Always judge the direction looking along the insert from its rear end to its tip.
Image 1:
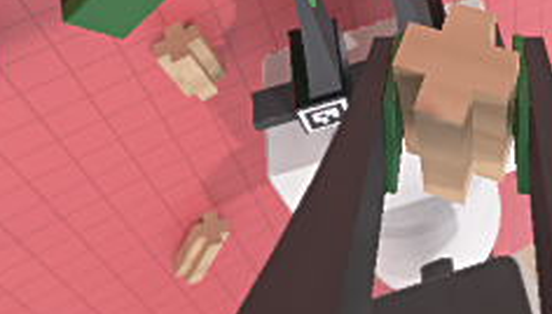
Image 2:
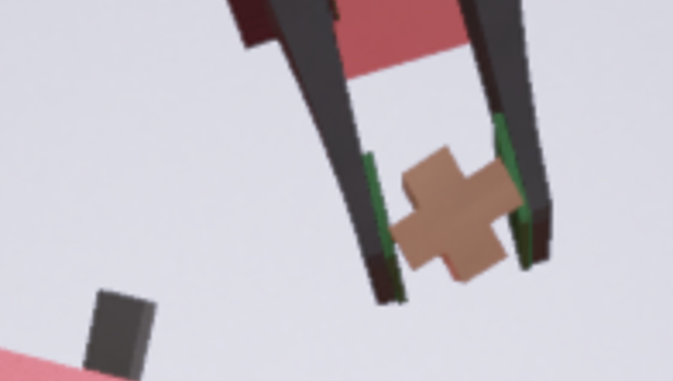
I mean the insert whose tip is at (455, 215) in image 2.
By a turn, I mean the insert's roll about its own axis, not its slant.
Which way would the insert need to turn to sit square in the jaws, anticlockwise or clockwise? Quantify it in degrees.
anticlockwise, 16.7 degrees
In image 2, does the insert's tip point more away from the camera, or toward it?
toward
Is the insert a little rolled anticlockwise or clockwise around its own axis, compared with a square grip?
clockwise
